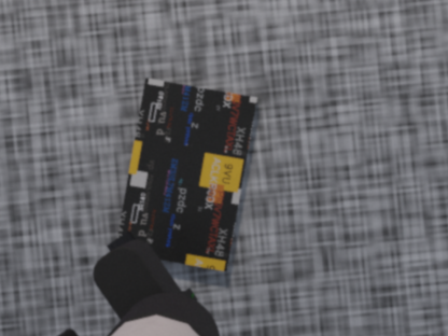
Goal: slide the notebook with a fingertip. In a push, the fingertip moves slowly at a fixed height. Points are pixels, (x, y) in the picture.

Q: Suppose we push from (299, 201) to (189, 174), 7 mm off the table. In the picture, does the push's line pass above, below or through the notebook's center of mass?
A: Through it

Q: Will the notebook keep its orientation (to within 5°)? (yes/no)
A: yes
